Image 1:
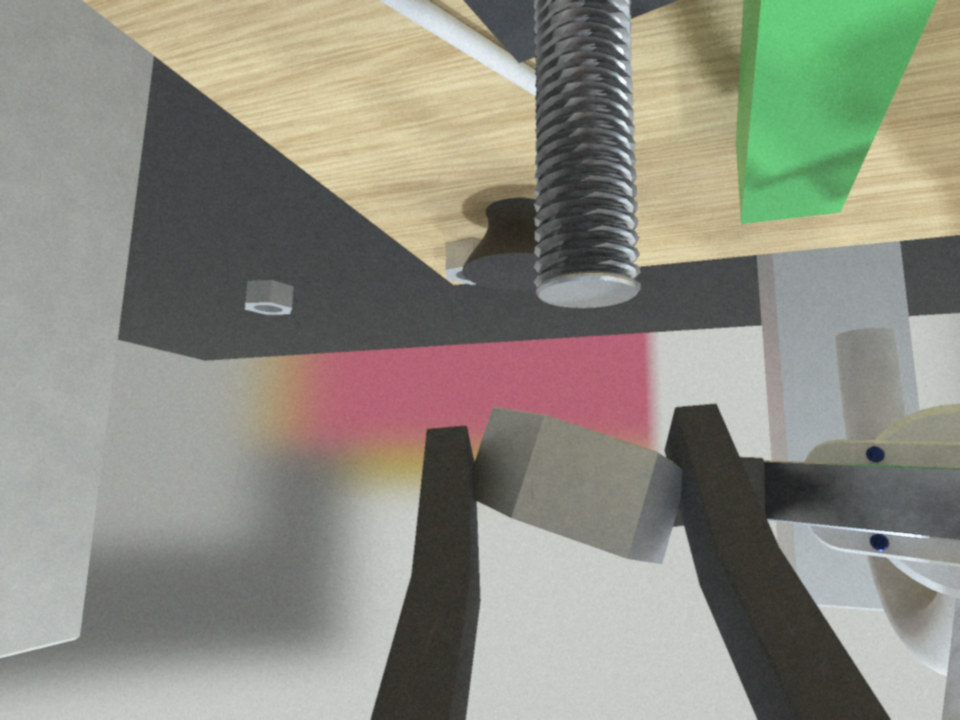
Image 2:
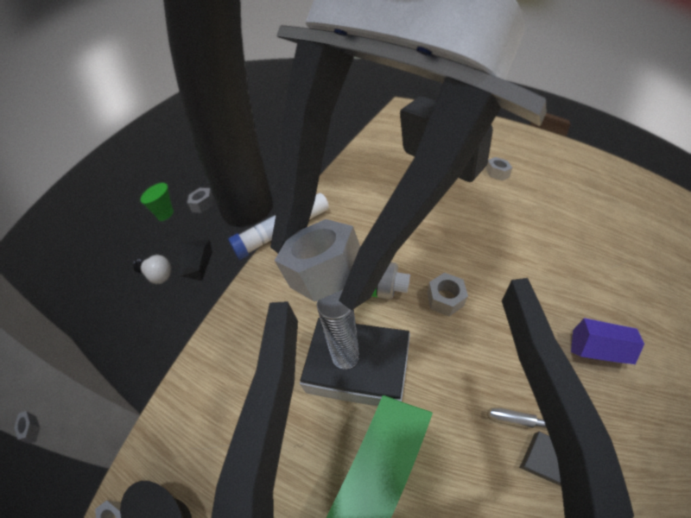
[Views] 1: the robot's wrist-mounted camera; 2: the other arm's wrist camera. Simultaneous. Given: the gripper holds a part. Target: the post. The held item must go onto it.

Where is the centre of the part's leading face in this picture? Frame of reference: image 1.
[589, 438]

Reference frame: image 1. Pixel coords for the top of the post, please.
[587, 294]

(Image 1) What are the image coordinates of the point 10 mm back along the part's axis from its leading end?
[572, 491]

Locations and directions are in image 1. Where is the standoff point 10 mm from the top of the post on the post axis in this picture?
[587, 346]

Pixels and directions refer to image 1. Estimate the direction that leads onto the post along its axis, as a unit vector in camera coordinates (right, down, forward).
[0.02, -0.98, 0.19]

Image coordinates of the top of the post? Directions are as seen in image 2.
[334, 302]

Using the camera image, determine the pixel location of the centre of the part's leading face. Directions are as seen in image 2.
[326, 272]

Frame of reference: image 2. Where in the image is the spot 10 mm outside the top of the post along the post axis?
[332, 291]

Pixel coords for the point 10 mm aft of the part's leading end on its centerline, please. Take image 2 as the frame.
[319, 255]

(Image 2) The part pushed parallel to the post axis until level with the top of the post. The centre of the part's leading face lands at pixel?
[333, 303]

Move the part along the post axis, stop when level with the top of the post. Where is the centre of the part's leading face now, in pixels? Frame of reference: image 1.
[586, 296]

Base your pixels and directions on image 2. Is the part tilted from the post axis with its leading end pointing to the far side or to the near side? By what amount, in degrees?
14 degrees to the near side

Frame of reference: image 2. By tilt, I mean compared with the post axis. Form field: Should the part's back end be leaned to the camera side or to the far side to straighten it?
The back end should be leaned 14° to the camera side.

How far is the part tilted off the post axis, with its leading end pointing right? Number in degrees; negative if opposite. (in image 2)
11
